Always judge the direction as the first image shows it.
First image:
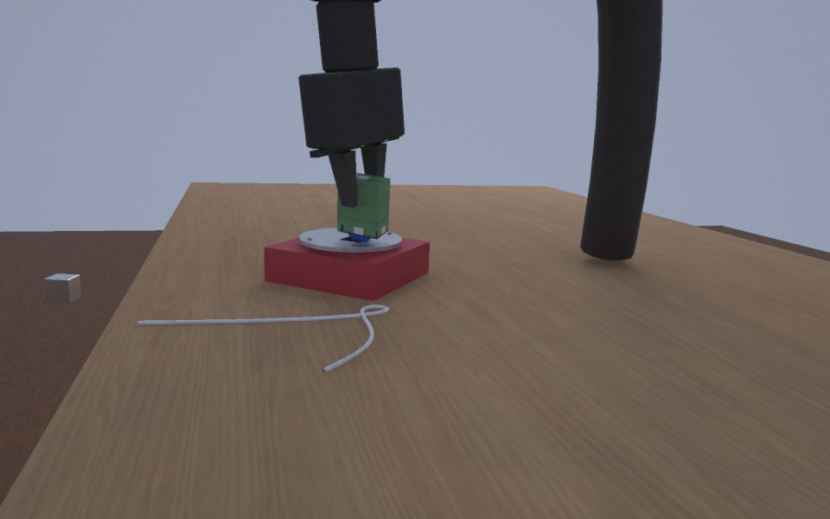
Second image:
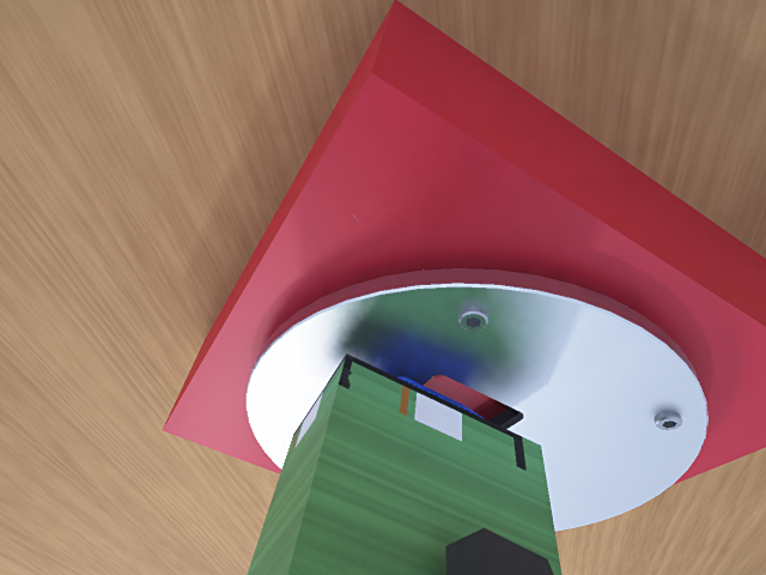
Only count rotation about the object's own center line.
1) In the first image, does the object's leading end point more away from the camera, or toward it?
away
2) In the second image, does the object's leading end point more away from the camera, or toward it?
away
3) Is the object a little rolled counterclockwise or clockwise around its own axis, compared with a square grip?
counterclockwise
